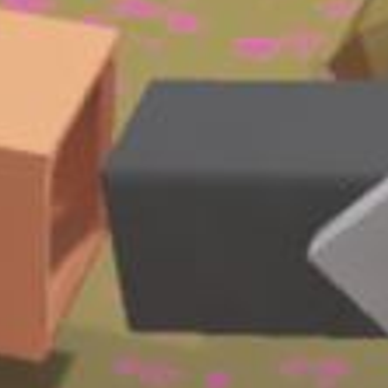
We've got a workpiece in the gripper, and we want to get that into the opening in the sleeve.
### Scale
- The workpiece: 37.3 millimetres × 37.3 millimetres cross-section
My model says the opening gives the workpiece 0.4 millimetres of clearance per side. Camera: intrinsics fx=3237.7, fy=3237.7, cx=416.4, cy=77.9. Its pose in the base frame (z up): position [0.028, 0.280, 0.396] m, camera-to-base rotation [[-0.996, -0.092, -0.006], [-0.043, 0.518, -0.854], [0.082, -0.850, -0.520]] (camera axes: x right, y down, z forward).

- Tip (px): (140, 204)
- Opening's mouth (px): (81, 194)
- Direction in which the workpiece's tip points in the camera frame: [-0.97, -0.01, 0.23]
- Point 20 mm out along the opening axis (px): (181, 212)
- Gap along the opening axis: 1.17 cm
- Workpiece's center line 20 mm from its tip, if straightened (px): (240, 222)
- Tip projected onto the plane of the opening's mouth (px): (81, 194)
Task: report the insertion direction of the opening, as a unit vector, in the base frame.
[0.99, -0.15, 0.00]
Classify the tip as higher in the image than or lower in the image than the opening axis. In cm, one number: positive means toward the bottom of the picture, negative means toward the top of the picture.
0.00
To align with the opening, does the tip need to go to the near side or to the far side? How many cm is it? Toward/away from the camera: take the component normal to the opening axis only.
Hard to tell from this view: somewhere between 0.30 cm to the near side and 1.10 cm to the far side. A closer look or another angle would help.
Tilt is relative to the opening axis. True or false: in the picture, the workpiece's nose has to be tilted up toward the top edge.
True
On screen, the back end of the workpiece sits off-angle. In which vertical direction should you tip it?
Down
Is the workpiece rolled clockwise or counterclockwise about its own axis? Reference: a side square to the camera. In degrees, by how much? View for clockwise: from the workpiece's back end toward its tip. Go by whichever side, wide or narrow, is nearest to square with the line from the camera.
32 degrees counterclockwise
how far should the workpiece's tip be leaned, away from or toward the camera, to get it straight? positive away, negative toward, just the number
-7°
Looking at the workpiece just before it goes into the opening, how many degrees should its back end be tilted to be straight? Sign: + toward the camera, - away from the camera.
-7°
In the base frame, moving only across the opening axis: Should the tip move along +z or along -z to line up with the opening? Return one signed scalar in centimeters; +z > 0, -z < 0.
0.00
